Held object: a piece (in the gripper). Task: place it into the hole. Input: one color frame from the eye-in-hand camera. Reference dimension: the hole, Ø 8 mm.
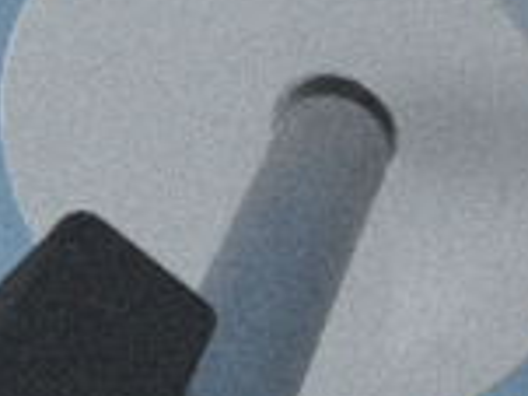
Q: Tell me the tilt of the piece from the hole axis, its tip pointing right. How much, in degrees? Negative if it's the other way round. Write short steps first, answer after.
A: Tip at (335, 141)
30 mm back along its center line: (237, 365)
If it were straight, that would be at (176, 352)
The difference has a component of 56.9 px right
At about 17.47 px/mm, that's 56.9 / 17.47 = 3.3 mm
Its rear end leans asin(3.3 / 30) = 6° that way, so its tip points left
Final answer: -6
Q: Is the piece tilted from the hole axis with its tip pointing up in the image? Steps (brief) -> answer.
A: Tip at (335, 141)
30 mm back along its center line: (237, 365)
If it were straight, that would be at (176, 352)
The difference has a component of 13.0 px down in the image
At about 16.15 px/mm, that's 13.0 / 16.15 = 0.8 mm
Its rear end leans asin(0.8 / 30) = 2° that way, so its tip points up in the image
Final answer: yes
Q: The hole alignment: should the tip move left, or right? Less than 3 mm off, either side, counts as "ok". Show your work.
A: Tip at (335, 141), hole at (337, 134)
Gap along the axis ≈ 2.9 mm
Pushed straight in, it lands at (348, 124)
Its miss has a component of 12.8 px right
Scale that way ≈ 14.68 px/mm
Offset = 12.8 / 14.68 = 0.9 mm
Final answer: ok
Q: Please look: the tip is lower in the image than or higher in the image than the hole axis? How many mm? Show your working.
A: Tip at (335, 141), hole at (337, 134)
Gap along the axis ≈ 2.9 mm
Pushed straight in, it lands at (348, 124)
Its miss has a component of 9.9 px up in the image
Scale that way ≈ 14.14 px/mm
Offset = 9.9 / 14.14 = 0.7 mm
Final answer: higher, 0.7 mm
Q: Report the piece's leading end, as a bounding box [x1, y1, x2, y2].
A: [295, 105, 375, 177]
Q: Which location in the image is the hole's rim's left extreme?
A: (279, 132)
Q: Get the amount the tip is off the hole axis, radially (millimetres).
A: 1.1 mm
